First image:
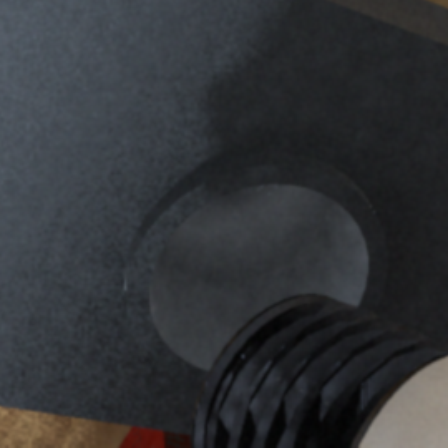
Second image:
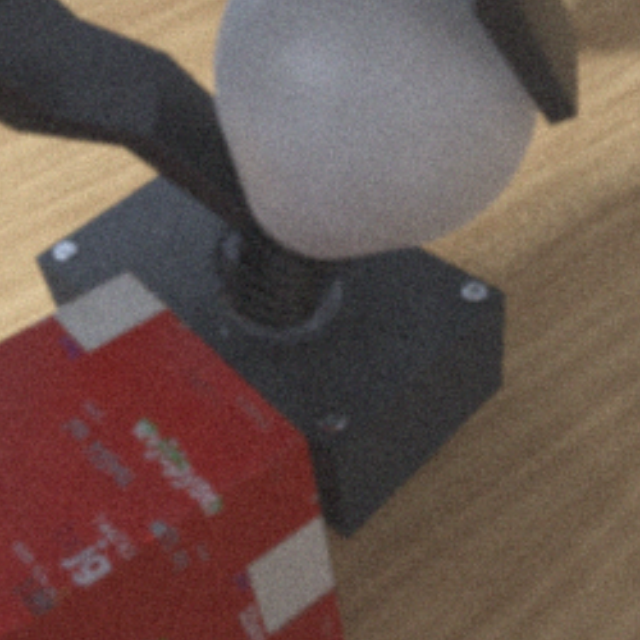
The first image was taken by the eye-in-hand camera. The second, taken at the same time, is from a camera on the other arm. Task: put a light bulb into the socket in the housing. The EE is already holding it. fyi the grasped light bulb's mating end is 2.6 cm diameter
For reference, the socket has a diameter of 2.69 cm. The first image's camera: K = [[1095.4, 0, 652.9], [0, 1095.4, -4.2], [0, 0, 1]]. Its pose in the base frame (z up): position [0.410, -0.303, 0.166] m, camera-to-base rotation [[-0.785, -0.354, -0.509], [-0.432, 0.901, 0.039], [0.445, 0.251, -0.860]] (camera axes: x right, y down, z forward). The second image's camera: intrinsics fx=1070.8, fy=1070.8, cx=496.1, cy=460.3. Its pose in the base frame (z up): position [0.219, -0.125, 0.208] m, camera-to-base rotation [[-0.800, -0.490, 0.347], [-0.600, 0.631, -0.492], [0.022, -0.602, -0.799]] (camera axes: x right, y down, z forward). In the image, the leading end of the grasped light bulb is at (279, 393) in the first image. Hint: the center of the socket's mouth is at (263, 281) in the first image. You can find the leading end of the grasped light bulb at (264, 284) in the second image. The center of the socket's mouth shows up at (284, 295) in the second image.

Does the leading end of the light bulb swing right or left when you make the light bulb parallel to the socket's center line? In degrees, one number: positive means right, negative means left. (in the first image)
29
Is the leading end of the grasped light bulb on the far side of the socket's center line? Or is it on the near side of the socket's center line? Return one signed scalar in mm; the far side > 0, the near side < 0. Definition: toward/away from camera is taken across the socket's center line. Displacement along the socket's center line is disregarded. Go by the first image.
9
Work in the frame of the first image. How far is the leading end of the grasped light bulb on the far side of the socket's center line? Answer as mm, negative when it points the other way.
9
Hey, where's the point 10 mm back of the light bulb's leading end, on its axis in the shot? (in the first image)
(334, 422)
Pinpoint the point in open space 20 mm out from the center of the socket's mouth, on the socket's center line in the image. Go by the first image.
(287, 364)
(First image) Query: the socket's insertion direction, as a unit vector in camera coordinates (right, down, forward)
[-0.44, -0.25, 0.86]
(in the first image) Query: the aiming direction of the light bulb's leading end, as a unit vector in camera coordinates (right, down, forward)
[-0.82, -0.13, 0.55]
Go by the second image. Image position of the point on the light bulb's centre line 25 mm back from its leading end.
(307, 210)
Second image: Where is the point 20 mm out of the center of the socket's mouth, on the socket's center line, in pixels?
(272, 229)
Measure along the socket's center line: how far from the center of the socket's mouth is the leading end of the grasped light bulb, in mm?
12 mm
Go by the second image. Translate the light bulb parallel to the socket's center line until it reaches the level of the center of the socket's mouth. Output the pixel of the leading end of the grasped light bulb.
(272, 323)
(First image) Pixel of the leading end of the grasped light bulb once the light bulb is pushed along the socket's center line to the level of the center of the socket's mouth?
(266, 342)
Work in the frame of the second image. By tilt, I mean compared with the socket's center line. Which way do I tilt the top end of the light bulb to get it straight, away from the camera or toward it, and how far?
Away from the camera, 11 degrees
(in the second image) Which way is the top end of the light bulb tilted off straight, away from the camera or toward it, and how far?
Toward the camera, 11 degrees
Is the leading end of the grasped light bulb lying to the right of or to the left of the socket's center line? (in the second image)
Left
